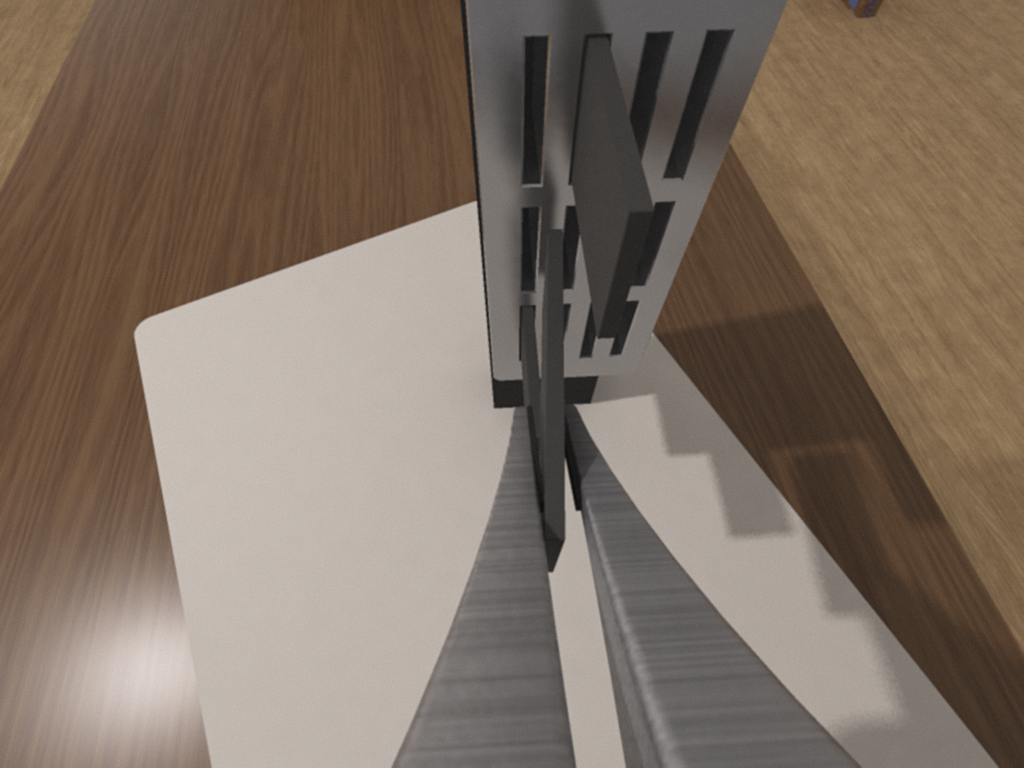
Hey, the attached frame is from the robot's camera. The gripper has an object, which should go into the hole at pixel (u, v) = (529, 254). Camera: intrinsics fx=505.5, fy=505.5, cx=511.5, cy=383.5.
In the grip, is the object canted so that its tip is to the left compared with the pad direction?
no

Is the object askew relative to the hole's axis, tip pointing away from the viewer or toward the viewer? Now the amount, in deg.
away, 1°

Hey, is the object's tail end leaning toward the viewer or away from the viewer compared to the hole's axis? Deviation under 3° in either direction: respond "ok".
ok

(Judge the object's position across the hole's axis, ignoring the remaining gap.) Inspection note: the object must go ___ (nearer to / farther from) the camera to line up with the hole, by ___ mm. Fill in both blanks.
Nearer to, 1.3 mm

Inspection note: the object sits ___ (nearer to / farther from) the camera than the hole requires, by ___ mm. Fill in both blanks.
Farther from, 1.3 mm

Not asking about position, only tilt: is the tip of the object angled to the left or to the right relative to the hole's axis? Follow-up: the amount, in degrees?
right, 5°

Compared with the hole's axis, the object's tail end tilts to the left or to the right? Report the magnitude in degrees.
left, 5°

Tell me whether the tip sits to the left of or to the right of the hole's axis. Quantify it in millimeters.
right, 5.9 mm

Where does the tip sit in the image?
(551, 272)

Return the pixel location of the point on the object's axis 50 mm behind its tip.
(550, 425)

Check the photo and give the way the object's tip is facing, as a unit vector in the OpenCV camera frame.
[0.04, -0.87, 0.50]

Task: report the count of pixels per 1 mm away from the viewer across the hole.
2.3

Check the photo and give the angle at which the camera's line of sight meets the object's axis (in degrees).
48°

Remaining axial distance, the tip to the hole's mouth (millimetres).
7.0 mm

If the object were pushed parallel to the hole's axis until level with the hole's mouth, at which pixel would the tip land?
(549, 255)
